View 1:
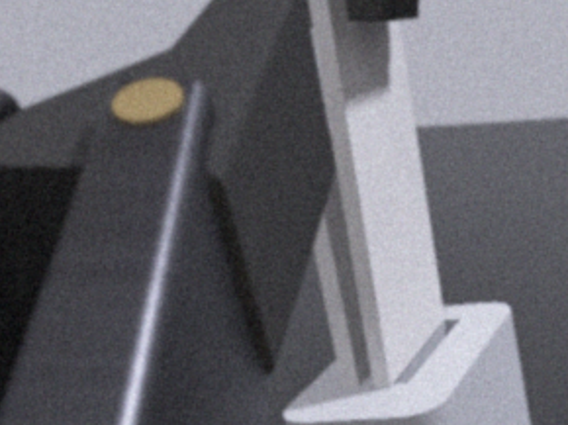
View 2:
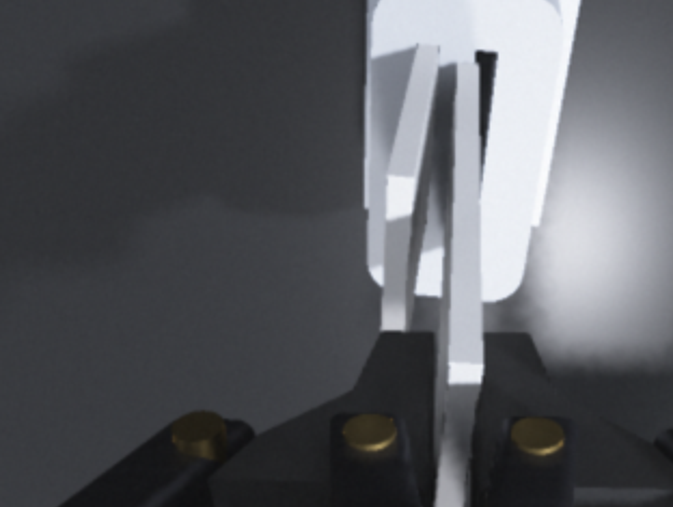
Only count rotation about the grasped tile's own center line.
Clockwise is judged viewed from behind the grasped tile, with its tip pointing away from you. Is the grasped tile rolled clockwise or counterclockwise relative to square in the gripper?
clockwise
